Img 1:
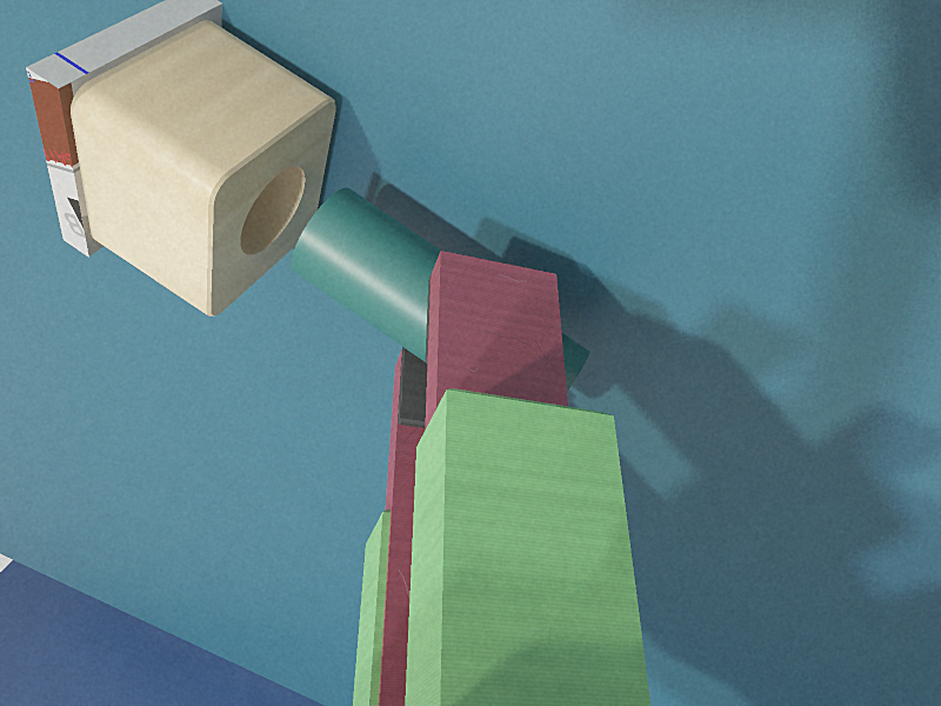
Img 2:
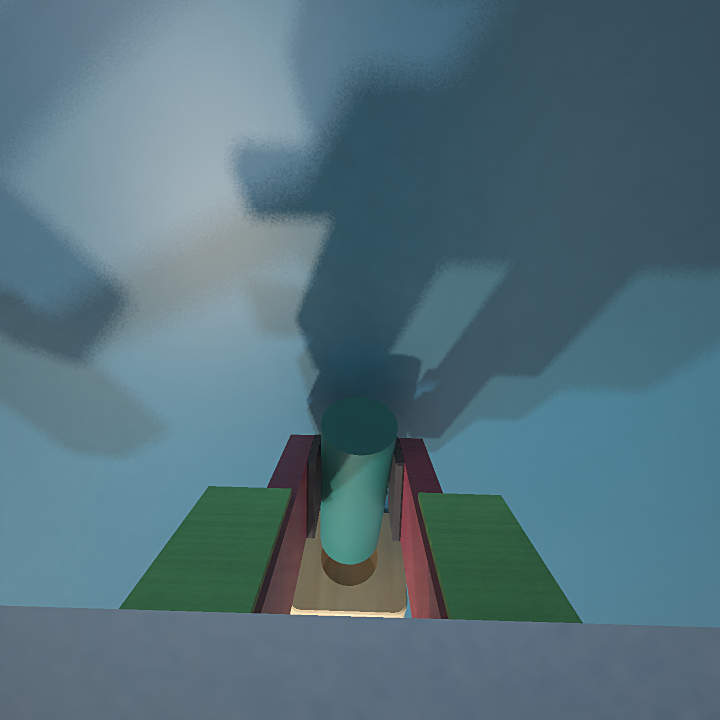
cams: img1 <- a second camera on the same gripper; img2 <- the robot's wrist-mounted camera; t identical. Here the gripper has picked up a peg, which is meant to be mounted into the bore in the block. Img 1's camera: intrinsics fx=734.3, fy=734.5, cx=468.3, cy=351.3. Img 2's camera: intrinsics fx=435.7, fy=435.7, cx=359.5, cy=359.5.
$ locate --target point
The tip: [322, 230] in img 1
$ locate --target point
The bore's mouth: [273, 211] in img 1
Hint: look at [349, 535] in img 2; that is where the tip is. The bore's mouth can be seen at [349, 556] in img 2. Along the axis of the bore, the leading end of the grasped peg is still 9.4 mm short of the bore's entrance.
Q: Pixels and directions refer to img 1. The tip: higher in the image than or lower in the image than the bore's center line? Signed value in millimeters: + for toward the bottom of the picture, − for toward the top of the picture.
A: -2.0
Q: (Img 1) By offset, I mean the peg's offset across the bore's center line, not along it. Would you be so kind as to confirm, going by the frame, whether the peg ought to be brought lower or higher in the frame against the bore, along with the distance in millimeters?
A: Lower, 2.0 mm
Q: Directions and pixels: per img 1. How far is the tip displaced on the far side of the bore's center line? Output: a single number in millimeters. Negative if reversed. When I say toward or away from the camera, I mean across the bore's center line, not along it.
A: 1.4
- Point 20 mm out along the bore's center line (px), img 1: [360, 268]
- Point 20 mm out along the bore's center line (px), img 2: [350, 525]
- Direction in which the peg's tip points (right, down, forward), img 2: [-0.06, 0.76, 0.64]
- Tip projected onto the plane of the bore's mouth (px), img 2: [349, 549]
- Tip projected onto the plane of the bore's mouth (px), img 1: [281, 204]
